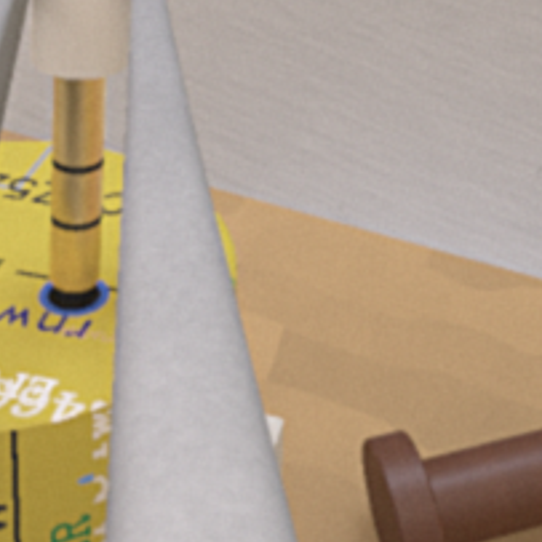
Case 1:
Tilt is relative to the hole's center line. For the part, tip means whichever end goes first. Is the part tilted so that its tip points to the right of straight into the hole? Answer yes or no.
no
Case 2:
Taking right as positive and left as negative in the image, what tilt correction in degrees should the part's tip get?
2°
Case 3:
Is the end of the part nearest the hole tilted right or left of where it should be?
left
